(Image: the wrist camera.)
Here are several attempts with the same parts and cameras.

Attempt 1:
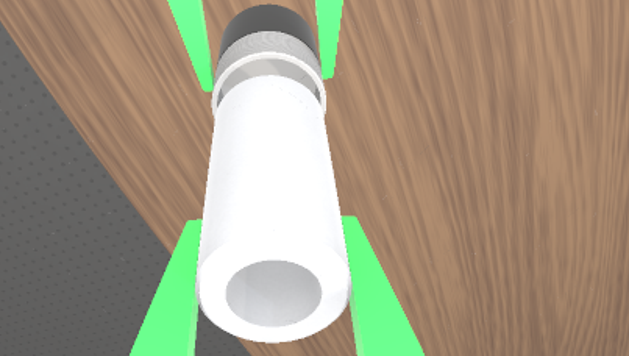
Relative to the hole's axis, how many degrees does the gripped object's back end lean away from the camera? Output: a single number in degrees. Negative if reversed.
0

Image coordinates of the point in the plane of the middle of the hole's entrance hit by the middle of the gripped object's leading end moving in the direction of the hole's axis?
[269, 105]

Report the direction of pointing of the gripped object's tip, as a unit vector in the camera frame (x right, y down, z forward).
[-0.04, -0.62, 0.78]

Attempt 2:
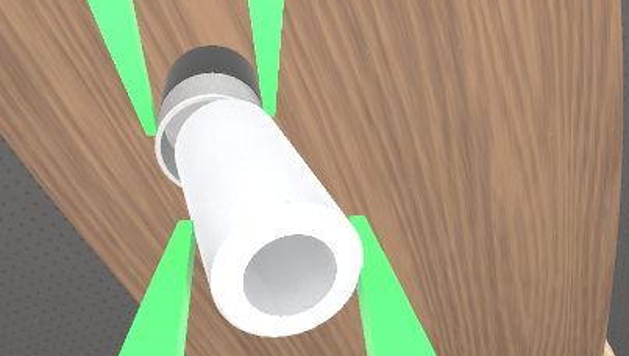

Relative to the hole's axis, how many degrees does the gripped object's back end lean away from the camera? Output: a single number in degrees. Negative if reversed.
-7

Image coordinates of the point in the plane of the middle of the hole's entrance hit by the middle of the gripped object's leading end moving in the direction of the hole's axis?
[227, 138]

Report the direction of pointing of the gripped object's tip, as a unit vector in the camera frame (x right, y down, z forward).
[-0.27, -0.46, 0.85]
